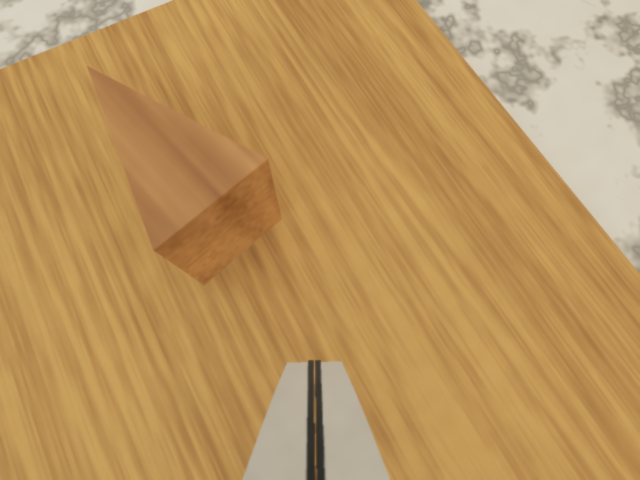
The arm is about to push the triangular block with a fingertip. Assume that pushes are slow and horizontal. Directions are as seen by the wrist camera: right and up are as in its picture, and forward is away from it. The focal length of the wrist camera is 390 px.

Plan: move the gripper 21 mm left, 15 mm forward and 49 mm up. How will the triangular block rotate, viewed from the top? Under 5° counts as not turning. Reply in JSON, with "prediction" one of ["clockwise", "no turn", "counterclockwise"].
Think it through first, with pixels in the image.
The push goes from (314, 383) to (240, 187).
In the image, it goes mostly up.
The center of mass is at (193, 189). Projected to the push's height, it's at (187, 181).
The push's line passes right of the center of mass.
Pushing up, right of the center of mass, turns it counterclockwise.
Answer: {"prediction": "counterclockwise"}
